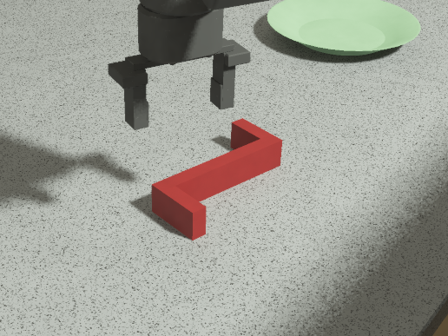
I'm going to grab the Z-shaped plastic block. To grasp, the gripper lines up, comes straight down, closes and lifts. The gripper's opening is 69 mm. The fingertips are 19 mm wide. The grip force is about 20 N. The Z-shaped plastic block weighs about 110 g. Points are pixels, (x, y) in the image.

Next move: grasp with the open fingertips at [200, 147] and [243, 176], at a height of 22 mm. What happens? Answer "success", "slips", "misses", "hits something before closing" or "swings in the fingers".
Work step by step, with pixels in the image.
Way in: clear.
The fingers overlap it by 9 mm from their tips.
Width at the pads: 16 mm
Once gripped, the pads press on it head-on.
Weight: about 110 g
Center of mass: [219, 174], 11 mm horizontally from the middle of where it's gripped
The pads can hold that.
Answer: success
